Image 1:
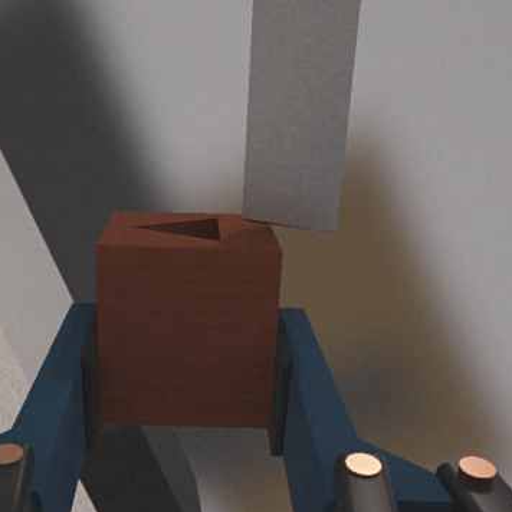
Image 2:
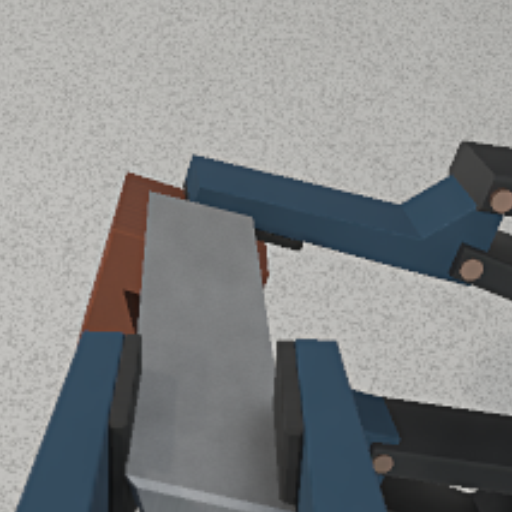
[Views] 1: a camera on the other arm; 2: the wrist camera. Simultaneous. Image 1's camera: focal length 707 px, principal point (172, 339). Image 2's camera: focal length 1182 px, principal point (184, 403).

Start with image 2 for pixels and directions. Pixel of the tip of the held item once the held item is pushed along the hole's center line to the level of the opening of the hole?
(193, 228)
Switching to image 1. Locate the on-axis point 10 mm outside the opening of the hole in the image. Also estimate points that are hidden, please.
(190, 176)
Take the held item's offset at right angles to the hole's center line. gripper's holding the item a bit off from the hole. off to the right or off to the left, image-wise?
to the right
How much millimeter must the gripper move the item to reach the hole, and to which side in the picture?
21 mm to the left
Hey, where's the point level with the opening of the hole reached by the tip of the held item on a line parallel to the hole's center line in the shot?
(296, 229)
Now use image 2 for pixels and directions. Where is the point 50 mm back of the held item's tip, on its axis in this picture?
(195, 351)
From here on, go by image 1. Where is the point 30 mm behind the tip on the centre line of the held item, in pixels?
(310, 59)
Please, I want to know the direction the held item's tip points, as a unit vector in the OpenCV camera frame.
[-0.01, 0.92, 0.40]
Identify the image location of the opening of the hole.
(189, 228)
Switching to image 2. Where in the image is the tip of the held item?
(193, 231)
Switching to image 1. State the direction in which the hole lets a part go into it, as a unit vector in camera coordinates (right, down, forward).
[-0.02, 0.93, 0.37]
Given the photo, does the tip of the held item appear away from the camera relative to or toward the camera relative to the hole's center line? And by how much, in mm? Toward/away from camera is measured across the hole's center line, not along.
away, 3 mm
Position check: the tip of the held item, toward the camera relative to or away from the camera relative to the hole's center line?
away
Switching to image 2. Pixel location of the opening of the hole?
(165, 331)
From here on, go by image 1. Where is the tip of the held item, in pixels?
(297, 222)
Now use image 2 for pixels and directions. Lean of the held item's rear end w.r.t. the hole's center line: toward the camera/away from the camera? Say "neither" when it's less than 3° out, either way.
neither
